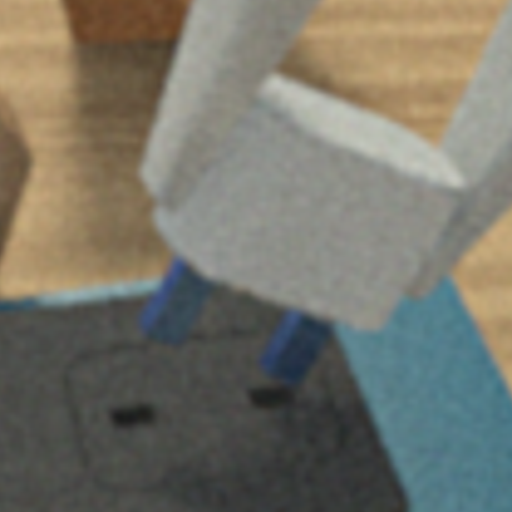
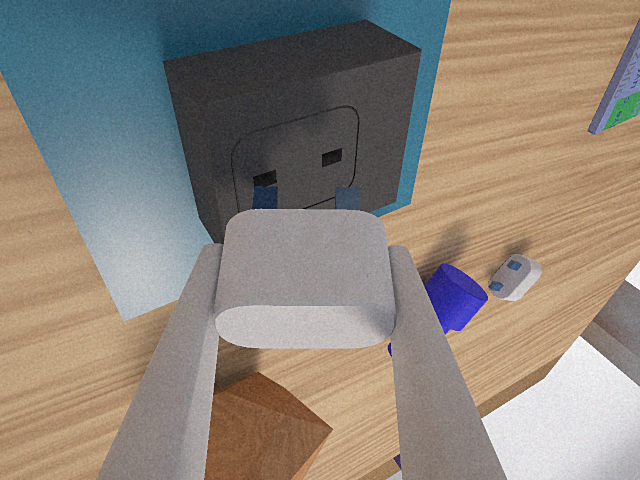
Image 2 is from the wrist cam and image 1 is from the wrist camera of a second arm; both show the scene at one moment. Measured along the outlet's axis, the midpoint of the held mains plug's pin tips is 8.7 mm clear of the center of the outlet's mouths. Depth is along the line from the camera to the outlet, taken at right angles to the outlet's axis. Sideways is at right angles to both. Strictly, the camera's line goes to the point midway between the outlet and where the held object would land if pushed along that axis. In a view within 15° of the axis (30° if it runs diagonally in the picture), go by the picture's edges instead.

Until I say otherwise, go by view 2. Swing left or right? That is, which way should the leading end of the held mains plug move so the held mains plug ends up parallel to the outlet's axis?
left
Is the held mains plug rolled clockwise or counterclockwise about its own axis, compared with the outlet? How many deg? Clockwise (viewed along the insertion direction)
counterclockwise, 1 degree
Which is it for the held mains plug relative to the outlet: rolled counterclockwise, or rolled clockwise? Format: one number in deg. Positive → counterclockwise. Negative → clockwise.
1
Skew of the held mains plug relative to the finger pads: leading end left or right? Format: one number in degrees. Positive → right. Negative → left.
0
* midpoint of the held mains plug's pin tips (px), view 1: x=219, y=356
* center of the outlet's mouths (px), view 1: x=202, y=406
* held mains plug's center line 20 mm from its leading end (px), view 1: x=281, y=248
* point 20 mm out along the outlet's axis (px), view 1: x=204, y=305
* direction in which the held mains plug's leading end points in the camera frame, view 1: [-0.46, 0.85, 0.24]
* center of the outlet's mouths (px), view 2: x=299, y=168
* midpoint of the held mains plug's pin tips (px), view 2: x=306, y=190
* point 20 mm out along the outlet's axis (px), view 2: x=336, y=207
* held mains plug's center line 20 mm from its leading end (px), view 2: x=306, y=248
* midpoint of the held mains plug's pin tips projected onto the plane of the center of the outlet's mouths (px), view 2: x=291, y=174
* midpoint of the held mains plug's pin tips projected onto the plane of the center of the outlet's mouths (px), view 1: x=217, y=399
